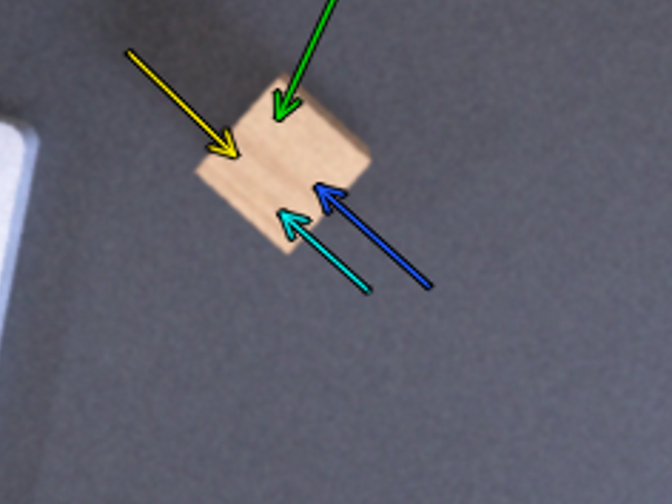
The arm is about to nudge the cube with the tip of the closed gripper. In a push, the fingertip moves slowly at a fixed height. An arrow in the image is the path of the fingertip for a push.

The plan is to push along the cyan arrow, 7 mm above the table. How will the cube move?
It slides, and turns clockwise by about 45° (seen from above).
